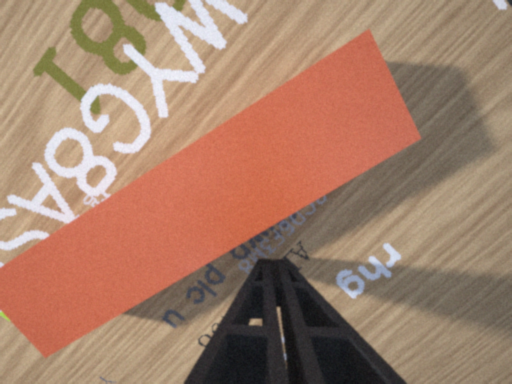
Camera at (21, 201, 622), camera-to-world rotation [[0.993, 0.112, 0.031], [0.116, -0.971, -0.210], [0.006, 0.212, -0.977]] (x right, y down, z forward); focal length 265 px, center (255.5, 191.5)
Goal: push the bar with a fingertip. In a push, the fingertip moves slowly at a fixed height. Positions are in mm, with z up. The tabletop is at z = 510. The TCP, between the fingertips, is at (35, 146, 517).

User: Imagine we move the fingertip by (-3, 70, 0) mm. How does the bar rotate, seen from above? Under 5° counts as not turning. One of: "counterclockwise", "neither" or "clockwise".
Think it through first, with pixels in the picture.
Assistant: The push goes from (272, 267) to (287, 98).
In the picture, it goes mostly up.
The center of mass is at (195, 203). Projected to the push's height, it's at (200, 198).
The push's line passes right of the center of mass.
Pushing up, right of the center of mass, turns it counterclockwise.
Answer: counterclockwise
